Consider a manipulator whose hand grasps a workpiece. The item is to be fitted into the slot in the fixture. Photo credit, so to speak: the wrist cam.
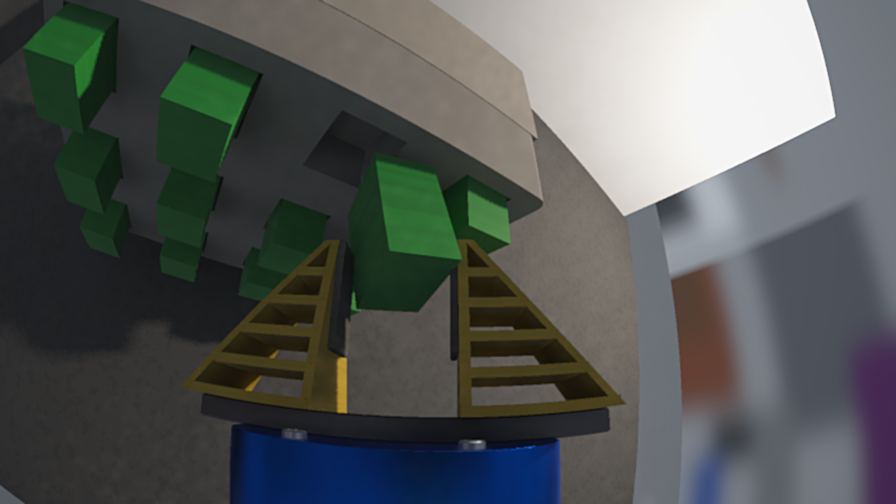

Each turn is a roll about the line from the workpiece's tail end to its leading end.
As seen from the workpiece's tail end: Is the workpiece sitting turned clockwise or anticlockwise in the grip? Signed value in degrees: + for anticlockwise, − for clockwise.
-28
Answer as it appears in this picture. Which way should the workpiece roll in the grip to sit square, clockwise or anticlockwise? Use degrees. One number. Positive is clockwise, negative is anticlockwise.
-28
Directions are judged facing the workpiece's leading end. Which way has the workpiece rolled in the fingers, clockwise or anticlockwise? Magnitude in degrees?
28 deg anticlockwise
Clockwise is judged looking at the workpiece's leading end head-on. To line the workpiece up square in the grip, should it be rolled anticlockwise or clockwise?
Clockwise
